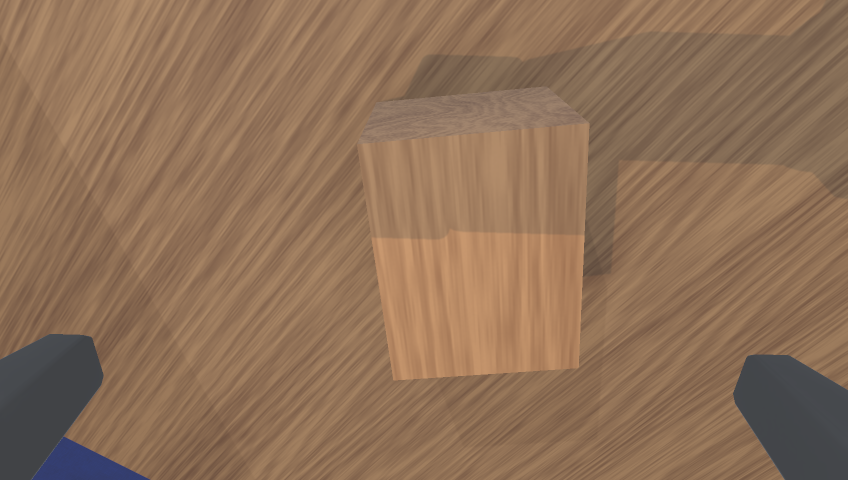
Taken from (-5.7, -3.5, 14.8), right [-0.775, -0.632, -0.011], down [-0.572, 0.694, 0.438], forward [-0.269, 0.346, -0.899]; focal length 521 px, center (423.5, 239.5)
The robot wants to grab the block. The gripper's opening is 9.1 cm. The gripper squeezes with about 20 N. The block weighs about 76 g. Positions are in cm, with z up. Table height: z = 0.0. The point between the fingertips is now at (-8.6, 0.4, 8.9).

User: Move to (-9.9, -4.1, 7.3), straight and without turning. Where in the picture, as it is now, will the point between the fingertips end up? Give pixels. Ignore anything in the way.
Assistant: (685, 151)

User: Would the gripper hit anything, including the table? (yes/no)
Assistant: no

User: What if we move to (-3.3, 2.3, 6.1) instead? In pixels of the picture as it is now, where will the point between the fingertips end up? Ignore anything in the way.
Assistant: (120, 176)

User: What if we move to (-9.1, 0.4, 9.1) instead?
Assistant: (445, 392)
